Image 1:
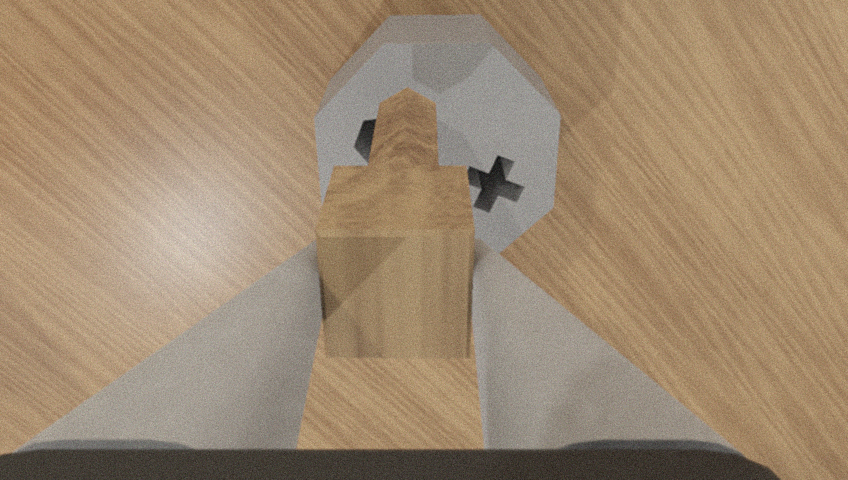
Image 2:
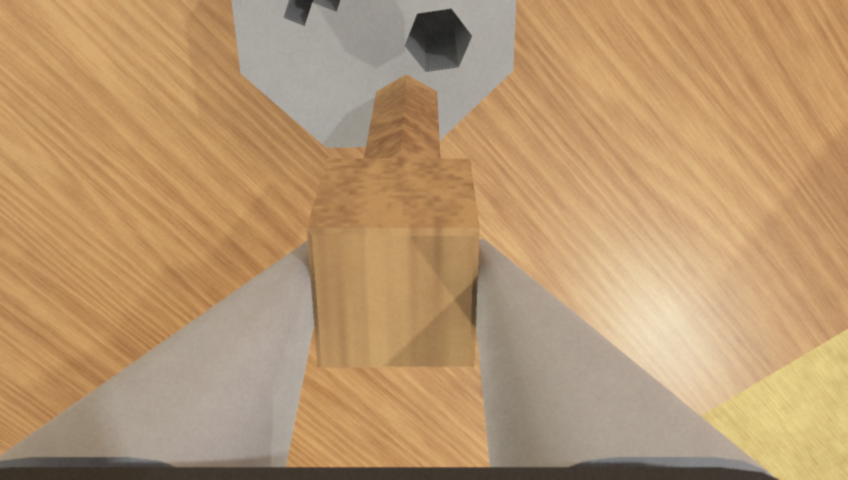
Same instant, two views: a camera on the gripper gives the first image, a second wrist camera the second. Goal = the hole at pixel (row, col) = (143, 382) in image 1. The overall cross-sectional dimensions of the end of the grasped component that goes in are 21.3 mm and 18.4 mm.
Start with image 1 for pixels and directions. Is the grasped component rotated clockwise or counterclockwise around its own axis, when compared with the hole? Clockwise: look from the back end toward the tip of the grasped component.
counterclockwise
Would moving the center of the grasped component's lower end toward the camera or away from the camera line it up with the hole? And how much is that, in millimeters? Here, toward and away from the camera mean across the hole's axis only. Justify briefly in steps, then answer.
Image 1: tip at [407, 118], hole at [382, 143]
Image 2: tip at [406, 108], hole at [438, 40]
Let g be the gap along the axis, d the offset away from image 1's camera, and s the offset to the right in image 1
s ≈ 7.7 mm
In image 1 it looks -9.2 mm out along the axis: 0.35 g + 0.93 d - 0.04 s = -9.2
In image 2 it looks 19.2 mm out along the axis: 0.24 g - 0.95 d - 0.19 s = 19.2
Solving: g = 19.4 mm, d = -16.9 mm
Answer: away, 16.9 mm
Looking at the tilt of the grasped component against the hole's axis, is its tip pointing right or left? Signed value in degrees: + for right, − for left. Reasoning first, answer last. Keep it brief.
Tip at [407, 118]
50 mm back along its center line: [404, 178]
If it were straight, that would be at [404, 178]
The difference has a component of 0.0 px left
At about 3.73 px/mm, that's 0.0 / 3.73 = 0.0 mm
Its back end leans asin(0.0 / 50) = 0° that way
Answer: 0
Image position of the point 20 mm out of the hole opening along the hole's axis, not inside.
[379, 163]
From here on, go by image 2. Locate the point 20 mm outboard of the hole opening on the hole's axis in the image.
[439, 57]
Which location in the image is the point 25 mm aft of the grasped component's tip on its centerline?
[405, 137]
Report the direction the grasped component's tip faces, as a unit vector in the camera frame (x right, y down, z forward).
[0.00, -0.47, 0.88]
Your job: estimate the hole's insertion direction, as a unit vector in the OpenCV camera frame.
[0.00, -0.47, 0.88]
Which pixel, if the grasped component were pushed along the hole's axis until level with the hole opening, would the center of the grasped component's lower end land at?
[408, 89]
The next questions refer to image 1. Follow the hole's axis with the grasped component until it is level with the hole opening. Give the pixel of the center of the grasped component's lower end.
[408, 100]
